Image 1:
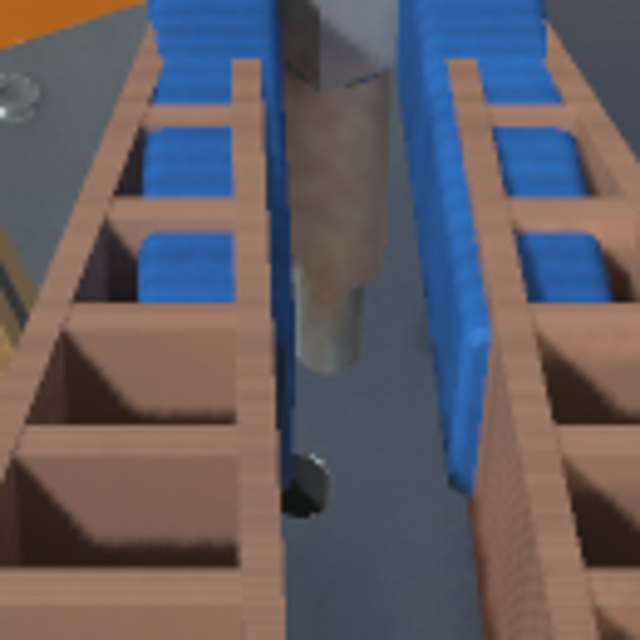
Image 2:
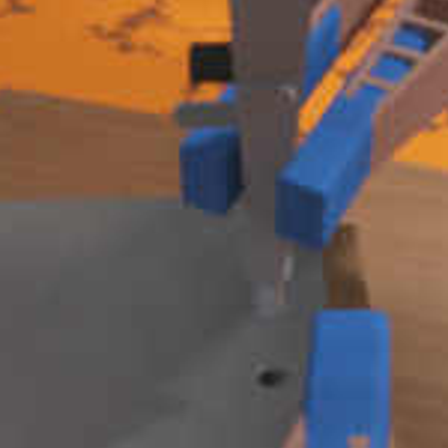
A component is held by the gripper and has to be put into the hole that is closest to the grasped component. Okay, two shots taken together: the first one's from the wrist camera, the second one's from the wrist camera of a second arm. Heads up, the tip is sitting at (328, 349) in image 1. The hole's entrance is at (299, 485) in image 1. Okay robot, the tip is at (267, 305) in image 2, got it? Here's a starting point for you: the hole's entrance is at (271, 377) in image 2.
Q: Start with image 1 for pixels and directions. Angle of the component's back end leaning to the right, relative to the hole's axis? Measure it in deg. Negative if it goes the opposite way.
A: -11
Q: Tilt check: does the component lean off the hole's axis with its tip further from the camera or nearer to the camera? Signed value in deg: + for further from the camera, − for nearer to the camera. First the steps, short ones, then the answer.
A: If it were straight, the component would be seen about 32° from end-on
It's seen about 45° from end-on
Its back end leans 45 - 32 = 13° further from the camera, so its tip points nearer to the camera
Answer: -13
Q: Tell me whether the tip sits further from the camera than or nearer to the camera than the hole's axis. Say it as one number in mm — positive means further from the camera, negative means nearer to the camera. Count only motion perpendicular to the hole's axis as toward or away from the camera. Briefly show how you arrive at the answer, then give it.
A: Image 1: tip at (328, 349), hole at (299, 485)
Image 2: tip at (267, 305), hole at (271, 377)
Let g be the gap along the axis, d the offset away from image 1's camera, and s the offset to the right in image 1
s ≈ -0.6 mm
In image 1 it looks 8.9 mm out along the axis: 0.47 g + 0.88 d = 8.9
In image 2 it looks 11.1 mm out along the axis: 0.77 g - 0.48 d + 0.42 s = 11.1
Solving: g = 15.8 mm, d = 1.7 mm
Answer: 1.7
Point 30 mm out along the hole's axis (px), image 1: (365, 254)
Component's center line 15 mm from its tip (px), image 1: (332, 176)
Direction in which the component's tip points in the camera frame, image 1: [0.02, 0.86, 0.51]
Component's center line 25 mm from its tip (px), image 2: (267, 195)
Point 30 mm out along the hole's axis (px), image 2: (272, 221)
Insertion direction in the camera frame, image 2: [-0.07, 0.81, 0.59]
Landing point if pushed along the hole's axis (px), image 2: (267, 383)
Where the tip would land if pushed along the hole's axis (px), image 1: (297, 462)
